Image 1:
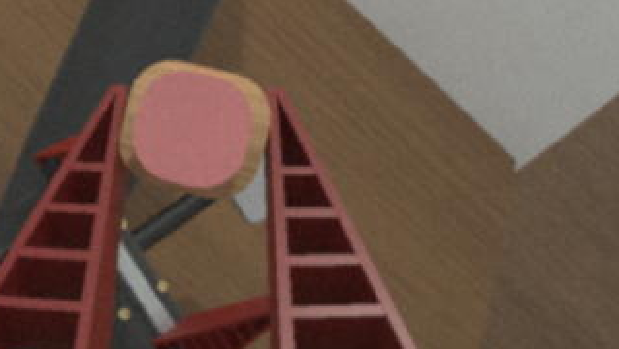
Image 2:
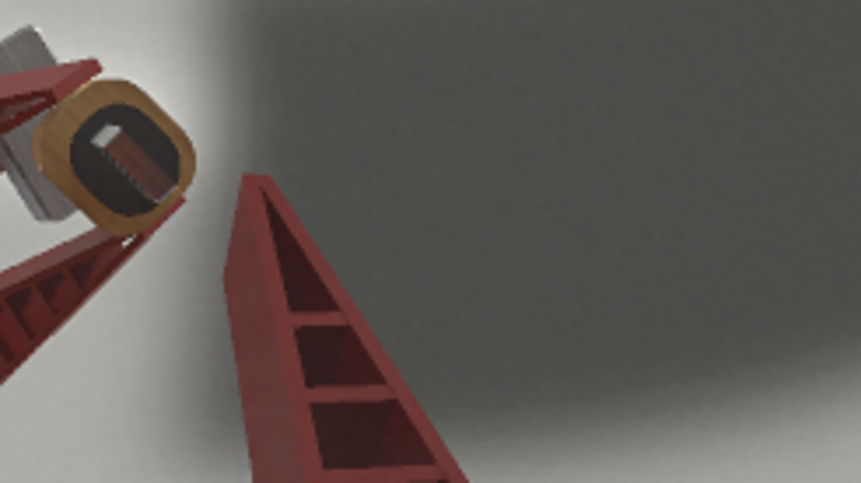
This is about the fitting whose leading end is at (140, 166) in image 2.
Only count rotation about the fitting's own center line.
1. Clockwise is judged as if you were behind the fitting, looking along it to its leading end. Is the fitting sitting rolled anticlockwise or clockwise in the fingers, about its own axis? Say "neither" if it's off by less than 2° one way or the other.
clockwise

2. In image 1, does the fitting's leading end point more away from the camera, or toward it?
away
